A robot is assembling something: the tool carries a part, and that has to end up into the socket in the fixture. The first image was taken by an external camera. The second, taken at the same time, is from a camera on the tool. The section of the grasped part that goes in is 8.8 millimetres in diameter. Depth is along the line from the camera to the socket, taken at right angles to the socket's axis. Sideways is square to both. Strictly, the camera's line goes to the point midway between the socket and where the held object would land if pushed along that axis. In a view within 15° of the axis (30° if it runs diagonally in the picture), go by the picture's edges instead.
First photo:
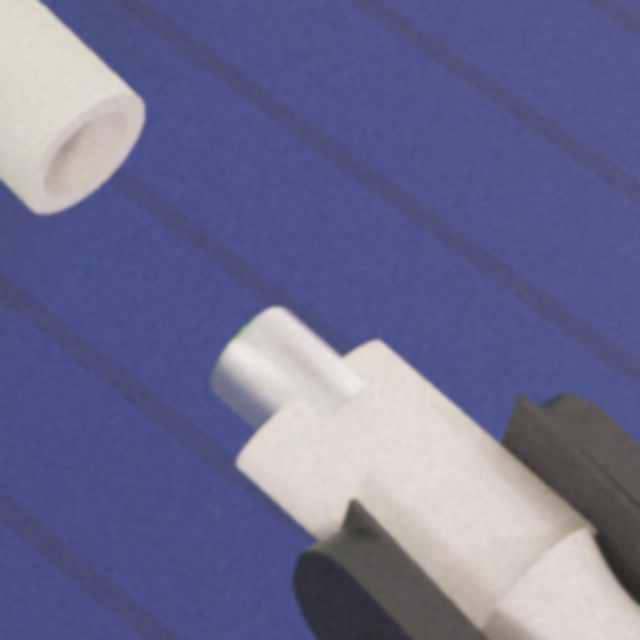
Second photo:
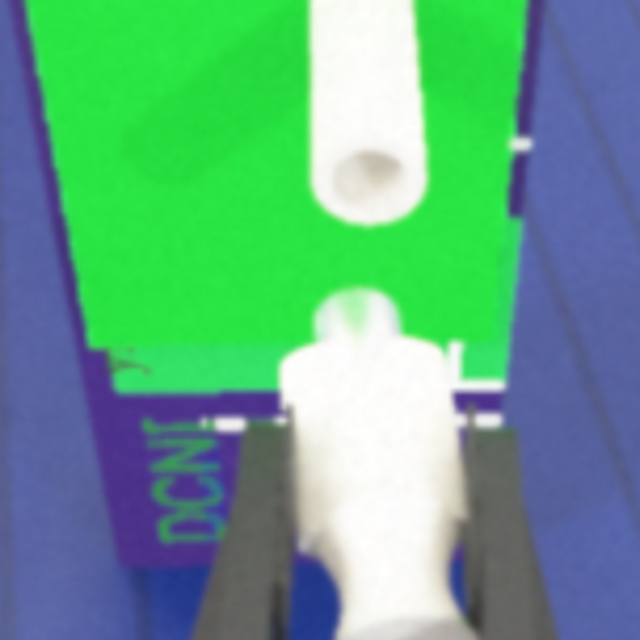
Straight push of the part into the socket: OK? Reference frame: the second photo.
No. Swing the part's rear end 4° left, pivoting on its tip. Shift the part 2.1 mm right. Then guide it straight in.
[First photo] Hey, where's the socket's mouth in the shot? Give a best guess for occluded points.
(85, 154)
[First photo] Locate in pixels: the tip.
(247, 347)
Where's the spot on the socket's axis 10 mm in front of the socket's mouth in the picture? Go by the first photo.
(164, 231)
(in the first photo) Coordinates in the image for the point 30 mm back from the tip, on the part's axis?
(532, 600)
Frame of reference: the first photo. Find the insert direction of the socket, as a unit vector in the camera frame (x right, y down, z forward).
[-0.62, -0.63, 0.46]
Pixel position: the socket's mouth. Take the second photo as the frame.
(369, 180)
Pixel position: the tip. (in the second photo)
(355, 317)
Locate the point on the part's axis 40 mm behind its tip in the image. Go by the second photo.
(400, 629)
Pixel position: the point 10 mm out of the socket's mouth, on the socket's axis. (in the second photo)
(372, 237)
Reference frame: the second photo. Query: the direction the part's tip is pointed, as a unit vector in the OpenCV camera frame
[-0.14, -0.78, 0.61]
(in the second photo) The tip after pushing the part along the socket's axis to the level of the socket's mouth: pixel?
(351, 183)
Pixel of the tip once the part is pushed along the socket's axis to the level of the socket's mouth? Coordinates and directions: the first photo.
(66, 168)
